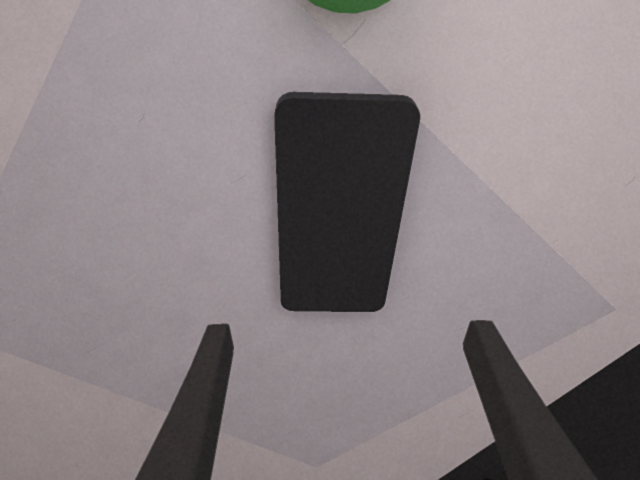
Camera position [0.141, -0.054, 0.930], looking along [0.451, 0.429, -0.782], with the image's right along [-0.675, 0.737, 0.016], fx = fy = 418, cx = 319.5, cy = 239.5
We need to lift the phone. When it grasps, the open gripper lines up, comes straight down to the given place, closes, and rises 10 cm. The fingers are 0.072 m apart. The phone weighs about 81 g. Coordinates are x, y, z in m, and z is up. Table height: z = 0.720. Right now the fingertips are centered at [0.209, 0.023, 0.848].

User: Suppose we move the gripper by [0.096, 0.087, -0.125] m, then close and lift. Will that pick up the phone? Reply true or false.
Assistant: false

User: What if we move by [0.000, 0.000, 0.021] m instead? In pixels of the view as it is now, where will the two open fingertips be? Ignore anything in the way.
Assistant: [219, 399] and [488, 395]

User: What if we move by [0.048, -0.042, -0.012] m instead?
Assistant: [51, 323] and [265, 320]

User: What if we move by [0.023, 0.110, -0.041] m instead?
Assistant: [392, 384] and [529, 382]

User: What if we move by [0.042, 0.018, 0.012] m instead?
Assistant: [200, 444] and [407, 440]
